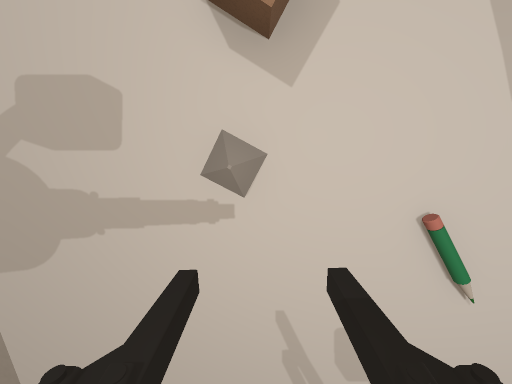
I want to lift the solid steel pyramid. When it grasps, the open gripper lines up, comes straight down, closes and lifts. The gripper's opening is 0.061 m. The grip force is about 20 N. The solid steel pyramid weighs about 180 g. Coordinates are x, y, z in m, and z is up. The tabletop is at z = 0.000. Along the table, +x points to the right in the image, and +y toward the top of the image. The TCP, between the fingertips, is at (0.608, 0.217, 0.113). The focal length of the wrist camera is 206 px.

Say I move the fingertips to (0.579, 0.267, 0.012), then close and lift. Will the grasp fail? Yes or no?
Yes

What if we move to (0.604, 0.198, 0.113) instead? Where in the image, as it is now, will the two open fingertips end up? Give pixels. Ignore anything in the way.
(193, 314) and (316, 313)

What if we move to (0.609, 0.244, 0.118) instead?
(195, 232) and (339, 229)

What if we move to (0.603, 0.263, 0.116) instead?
(179, 188) and (326, 185)

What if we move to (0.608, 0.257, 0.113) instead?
(193, 201) and (333, 198)
